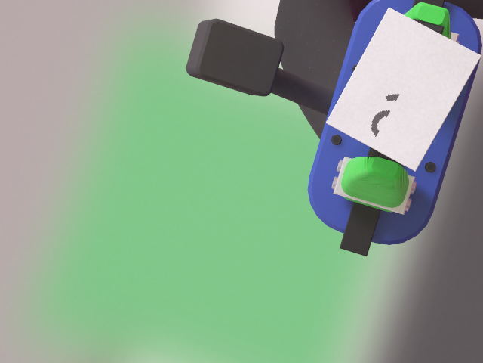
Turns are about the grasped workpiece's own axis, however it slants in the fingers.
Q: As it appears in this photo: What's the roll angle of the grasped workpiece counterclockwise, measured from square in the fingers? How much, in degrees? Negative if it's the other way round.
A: -12.3

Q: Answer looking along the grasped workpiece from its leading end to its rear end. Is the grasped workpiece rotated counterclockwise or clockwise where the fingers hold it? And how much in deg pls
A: Clockwise, 12.3°

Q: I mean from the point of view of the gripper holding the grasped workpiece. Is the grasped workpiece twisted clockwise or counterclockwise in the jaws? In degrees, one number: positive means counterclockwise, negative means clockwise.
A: 12.3
